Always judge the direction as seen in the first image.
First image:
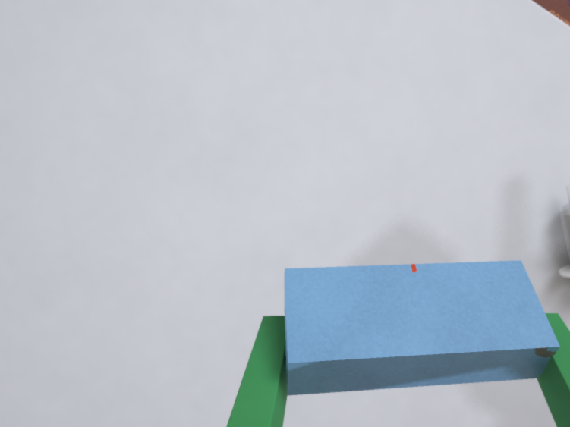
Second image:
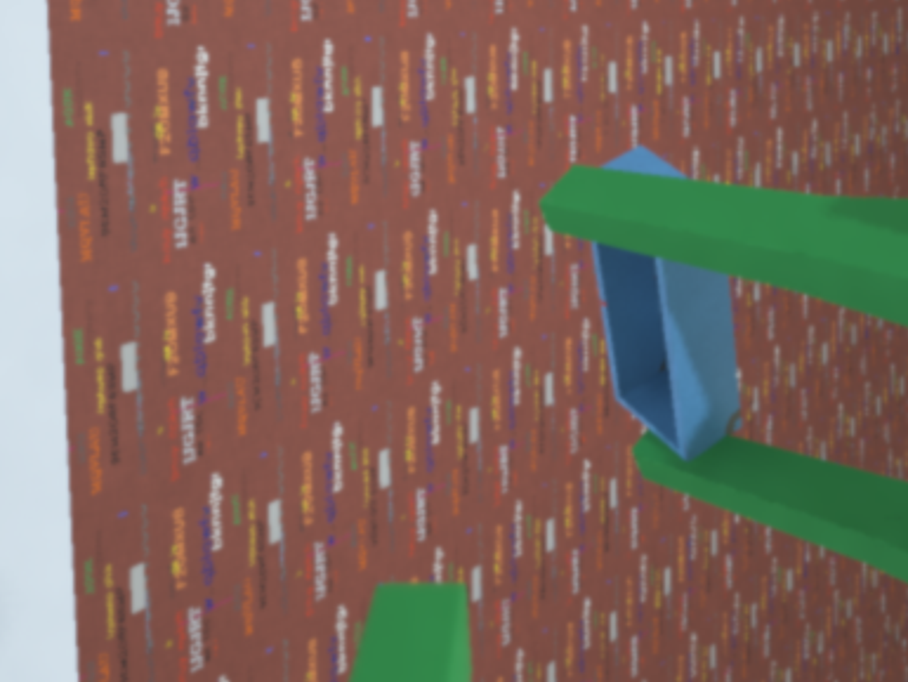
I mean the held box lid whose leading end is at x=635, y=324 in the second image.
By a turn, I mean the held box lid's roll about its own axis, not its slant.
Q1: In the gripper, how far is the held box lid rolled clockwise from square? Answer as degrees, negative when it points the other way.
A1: -7
